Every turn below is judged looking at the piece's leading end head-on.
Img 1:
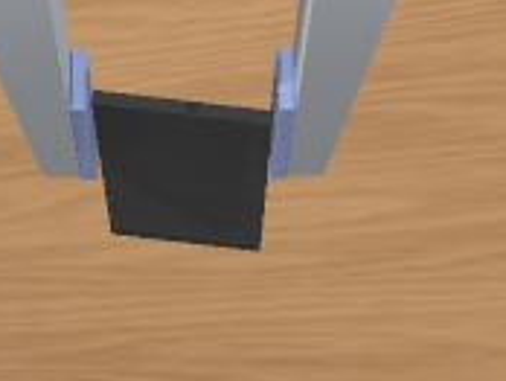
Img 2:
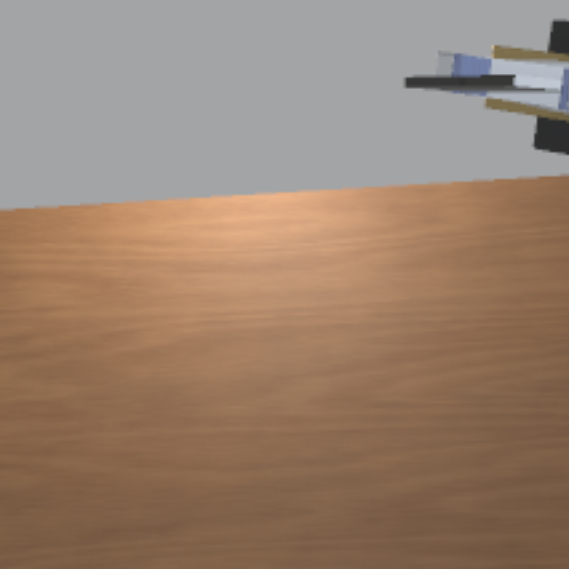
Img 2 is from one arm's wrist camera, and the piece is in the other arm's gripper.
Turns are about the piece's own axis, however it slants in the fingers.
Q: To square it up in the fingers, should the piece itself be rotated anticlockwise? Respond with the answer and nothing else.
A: No
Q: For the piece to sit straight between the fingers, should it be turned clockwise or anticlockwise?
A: Clockwise
